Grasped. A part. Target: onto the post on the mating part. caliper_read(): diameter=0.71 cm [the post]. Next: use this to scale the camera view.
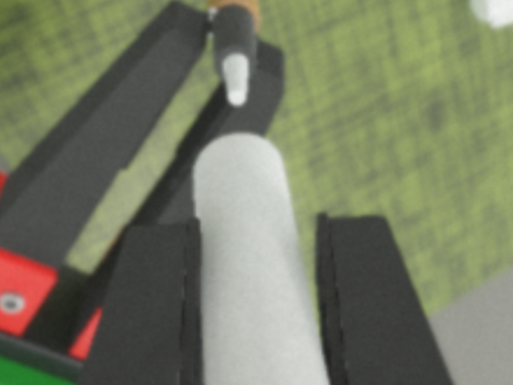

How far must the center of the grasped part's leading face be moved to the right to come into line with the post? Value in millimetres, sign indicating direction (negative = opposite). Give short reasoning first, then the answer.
Leading end at [238, 170], post at [237, 97]
Gap along the axis ≈ 18.8 mm
Pushed straight on, it lands at [234, 88]
Its miss has a component of 2.7 px to the left
Scale that way ≈ 7.34 px/mm
Offset = 2.7 / 7.34 = 0.4 mm
Answer: 0.4

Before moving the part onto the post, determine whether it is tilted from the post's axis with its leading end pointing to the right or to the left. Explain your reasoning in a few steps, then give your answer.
Leading end at [238, 170]
20 mm back along its center line: [254, 296]
If it were straight, that would be at [244, 296]
The difference has a component of 9.9 px to the right
At about 10.56 px/mm, that's 9.9 / 10.56 = 0.9 mm
Its rear end leans asin(0.9 / 20) = 3° that way, so its leading end points to the left
Answer: left

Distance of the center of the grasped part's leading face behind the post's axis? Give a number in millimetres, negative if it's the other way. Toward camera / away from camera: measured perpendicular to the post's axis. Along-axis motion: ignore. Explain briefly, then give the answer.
Leading end at [238, 170], post at [237, 97]
Gap along the axis ≈ 18.8 mm
Pushed straight on, it lands at [234, 88]
Its miss has a component of 9.3 px toward the viewer
Scale that way ≈ 6.45 px/mm
Offset = 9.3 / 6.45 = 1.4 mm
Answer: -1.4
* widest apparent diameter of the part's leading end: 89 px
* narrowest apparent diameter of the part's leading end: 74 px
